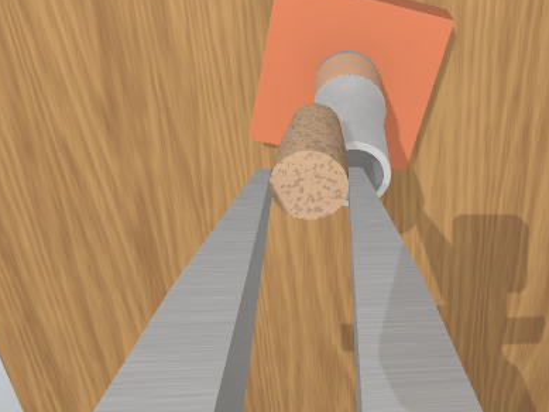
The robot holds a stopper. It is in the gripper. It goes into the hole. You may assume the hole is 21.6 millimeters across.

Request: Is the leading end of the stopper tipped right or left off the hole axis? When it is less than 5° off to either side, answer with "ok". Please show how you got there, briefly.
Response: Leading end at (315, 125)
30 mm back along its center line: (311, 167)
If it were straight, that would be at (313, 169)
The difference has a component of 2.0 px left
At about 3.42 px/mm, that's 2.0 / 3.42 = 0.6 mm
Its rear end leans asin(0.6 / 30) = 1° that way, so its leading end points right
Answer: ok
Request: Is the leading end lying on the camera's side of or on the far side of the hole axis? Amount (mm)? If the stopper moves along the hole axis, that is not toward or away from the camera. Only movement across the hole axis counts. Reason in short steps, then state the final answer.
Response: Leading end at (315, 125), hole at (353, 175)
Gap along the axis ≈ 2.1 mm
Pushed straight in, it lands at (315, 123)
Its miss has a component of 52.8 px towards the camera
Scale that way ≈ 2.53 px/mm
Offset = 52.8 / 2.53 = 20.9 mm
Answer: Camera's side, 20.9 mm
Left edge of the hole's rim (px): (323, 176)
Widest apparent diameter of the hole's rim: 60 px
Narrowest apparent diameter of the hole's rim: 52 px
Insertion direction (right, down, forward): [-0.09, -0.48, 0.87]
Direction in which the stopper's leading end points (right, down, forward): [-0.07, -0.46, 0.89]
